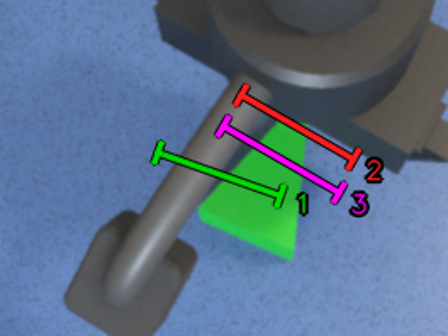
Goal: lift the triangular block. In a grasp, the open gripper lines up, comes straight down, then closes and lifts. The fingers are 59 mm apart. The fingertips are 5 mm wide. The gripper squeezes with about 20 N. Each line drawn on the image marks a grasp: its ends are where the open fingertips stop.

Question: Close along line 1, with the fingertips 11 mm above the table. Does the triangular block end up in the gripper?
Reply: No.
